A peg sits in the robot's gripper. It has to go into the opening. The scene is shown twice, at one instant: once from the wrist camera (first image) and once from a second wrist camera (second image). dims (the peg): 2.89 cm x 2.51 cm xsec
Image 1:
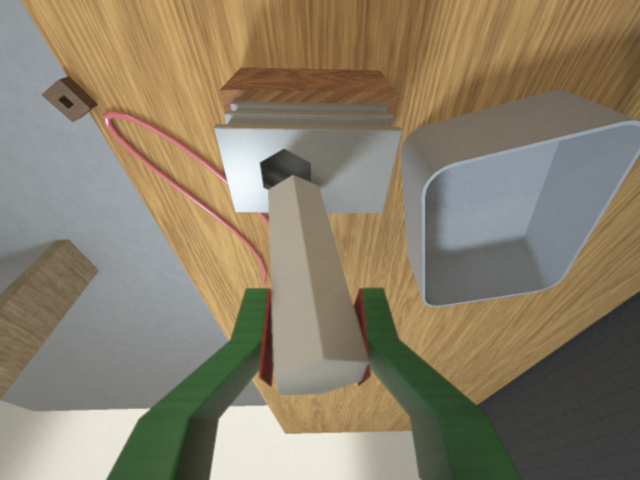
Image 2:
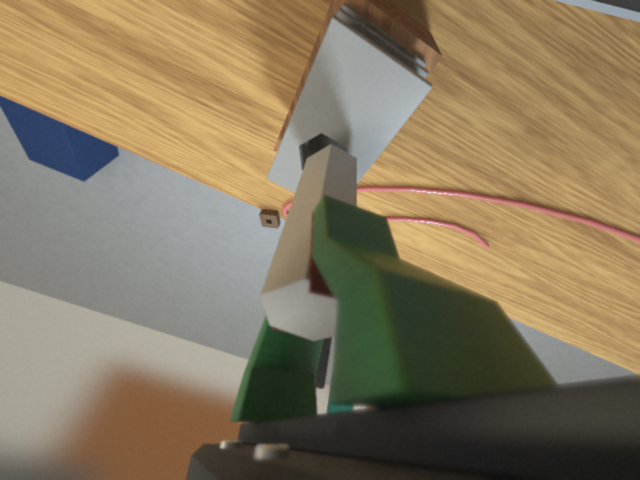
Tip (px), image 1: (294, 200)
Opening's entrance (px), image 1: (286, 175)
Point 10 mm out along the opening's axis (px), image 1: (284, 186)
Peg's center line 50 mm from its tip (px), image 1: (306, 279)
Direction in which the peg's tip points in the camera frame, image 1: [-0.16, -0.70, 0.70]
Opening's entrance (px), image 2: (323, 159)
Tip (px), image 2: (332, 171)
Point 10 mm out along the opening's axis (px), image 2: (319, 169)
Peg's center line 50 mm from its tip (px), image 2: (322, 232)
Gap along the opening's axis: 14 mm
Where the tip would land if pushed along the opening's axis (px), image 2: (335, 157)
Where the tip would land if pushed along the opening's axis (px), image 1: (296, 185)
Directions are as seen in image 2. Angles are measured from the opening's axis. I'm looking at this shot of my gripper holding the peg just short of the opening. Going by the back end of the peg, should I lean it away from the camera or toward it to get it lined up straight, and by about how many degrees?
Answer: Away from the camera, 8°
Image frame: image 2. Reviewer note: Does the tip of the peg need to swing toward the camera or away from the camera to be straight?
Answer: The tip needs to swing 8° toward the camera.
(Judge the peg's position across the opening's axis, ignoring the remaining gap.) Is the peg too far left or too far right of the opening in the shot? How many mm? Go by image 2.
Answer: Right, 7 mm
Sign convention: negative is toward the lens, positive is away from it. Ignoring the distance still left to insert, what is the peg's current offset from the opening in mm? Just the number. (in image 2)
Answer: -4
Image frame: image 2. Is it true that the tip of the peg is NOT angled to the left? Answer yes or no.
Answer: no
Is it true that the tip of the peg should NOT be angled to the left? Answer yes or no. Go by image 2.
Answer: yes
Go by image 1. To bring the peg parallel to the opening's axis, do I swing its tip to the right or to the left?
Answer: Right
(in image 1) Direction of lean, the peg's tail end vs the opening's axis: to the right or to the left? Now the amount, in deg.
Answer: Right, 8°
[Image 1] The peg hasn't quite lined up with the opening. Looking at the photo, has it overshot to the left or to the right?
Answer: It has overshot to the right.
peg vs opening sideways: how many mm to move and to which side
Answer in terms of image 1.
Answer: 6 mm, left
